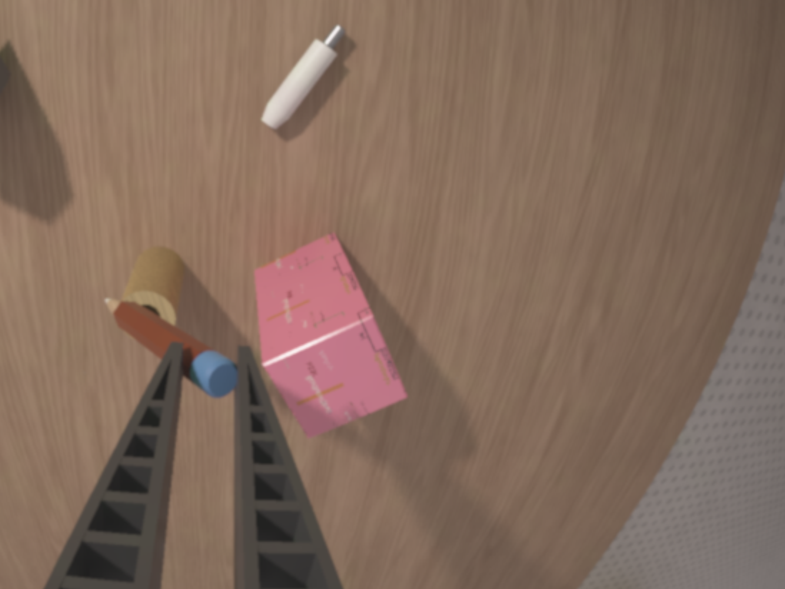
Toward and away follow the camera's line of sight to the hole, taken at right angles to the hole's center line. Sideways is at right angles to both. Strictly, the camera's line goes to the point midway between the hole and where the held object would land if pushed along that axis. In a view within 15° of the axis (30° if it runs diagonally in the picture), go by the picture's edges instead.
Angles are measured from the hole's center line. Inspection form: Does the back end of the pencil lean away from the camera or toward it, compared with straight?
The back end leans 23° toward the camera.
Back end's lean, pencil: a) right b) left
a
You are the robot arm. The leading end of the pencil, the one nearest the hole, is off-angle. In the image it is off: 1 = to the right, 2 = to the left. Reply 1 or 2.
2
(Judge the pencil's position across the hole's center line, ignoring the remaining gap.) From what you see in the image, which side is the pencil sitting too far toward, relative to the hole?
The left
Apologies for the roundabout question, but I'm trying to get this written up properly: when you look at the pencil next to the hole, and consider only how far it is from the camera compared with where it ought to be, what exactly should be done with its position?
Move it farther from the camera
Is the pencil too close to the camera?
Yes.
